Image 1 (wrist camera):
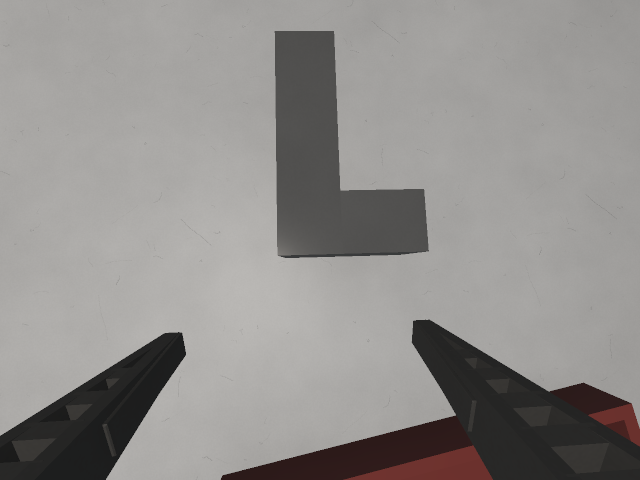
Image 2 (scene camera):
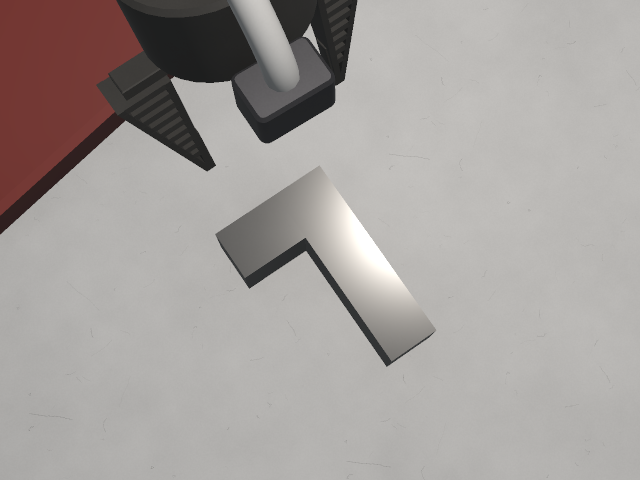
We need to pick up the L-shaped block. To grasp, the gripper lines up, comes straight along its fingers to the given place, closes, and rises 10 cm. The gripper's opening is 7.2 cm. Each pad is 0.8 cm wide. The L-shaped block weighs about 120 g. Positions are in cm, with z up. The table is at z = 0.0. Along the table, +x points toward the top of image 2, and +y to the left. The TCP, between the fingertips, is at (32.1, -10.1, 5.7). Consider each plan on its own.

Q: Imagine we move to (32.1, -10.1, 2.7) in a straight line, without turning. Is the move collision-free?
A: Yes.

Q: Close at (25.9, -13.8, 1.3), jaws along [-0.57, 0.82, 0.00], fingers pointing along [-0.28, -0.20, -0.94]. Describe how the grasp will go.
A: It's held firmly, and lifts cleanly.

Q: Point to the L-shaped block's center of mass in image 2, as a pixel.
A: (329, 260)

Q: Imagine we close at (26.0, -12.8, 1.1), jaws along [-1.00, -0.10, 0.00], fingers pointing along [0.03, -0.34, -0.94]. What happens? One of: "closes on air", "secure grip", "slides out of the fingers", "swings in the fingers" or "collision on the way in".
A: collision on the way in

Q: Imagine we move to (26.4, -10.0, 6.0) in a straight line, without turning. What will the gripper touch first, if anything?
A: Nothing

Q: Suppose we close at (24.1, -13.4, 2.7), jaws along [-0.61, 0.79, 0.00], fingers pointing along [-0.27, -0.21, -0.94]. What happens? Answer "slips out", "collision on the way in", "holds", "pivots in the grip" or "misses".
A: holds

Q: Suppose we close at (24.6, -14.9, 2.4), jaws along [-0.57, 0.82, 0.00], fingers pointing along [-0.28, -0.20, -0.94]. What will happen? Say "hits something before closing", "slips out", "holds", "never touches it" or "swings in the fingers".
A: holds

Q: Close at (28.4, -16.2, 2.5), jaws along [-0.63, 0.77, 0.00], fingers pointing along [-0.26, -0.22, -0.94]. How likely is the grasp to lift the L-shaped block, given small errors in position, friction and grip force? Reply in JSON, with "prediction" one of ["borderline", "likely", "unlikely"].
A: {"prediction": "unlikely"}

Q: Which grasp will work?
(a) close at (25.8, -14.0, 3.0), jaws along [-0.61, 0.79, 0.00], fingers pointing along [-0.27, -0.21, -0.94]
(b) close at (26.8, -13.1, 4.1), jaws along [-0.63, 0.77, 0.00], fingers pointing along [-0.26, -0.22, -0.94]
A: (a)

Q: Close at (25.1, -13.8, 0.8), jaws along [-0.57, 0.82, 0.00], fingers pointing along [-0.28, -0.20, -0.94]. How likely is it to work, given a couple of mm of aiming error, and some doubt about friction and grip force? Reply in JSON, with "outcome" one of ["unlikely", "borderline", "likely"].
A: {"outcome": "likely"}

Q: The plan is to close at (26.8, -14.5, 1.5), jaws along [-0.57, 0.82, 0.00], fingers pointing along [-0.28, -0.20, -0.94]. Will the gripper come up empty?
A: No.
